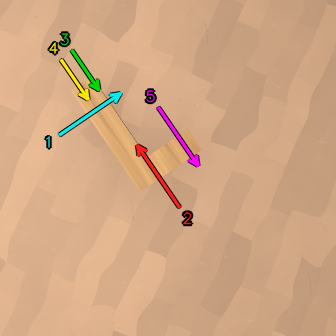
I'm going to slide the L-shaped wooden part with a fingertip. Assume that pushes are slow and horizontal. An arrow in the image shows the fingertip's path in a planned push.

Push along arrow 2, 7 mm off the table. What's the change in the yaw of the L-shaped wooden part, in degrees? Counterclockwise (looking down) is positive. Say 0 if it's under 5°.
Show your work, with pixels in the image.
The push goes from (179, 206) to (137, 146).
In the image, it goes mostly up.
The center of mass is at (133, 140).
The push's line passes through the center of mass.
Pushing up, through the center of mass, slides it with almost no turn.
Answer: 0
